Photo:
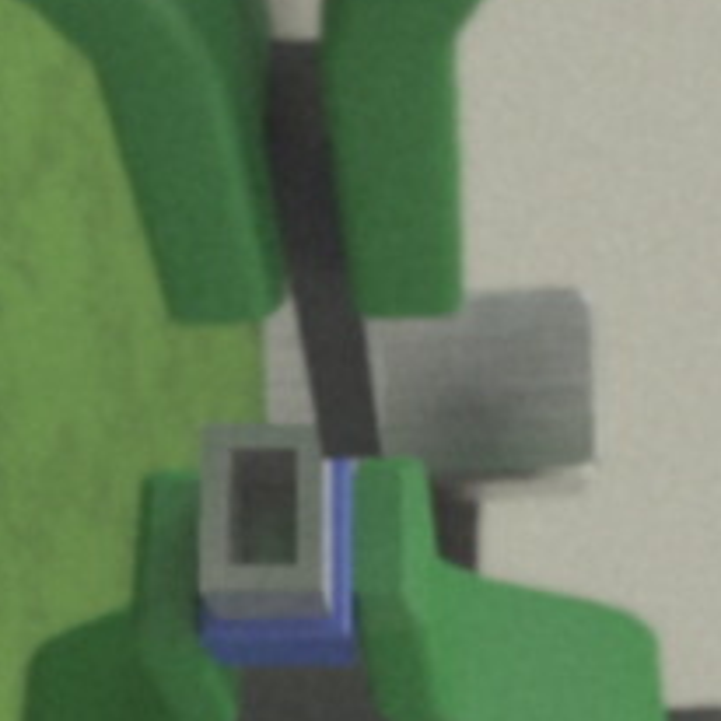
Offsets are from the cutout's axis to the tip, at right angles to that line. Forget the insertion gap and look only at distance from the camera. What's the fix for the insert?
Move it toward the camera.
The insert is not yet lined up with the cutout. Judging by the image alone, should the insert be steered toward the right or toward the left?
Toward the left
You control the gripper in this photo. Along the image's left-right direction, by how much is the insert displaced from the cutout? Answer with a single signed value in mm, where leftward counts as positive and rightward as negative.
-8 mm
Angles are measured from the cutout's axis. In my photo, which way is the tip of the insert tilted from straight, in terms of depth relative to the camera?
Toward the camera
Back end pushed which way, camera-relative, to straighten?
Toward the camera.
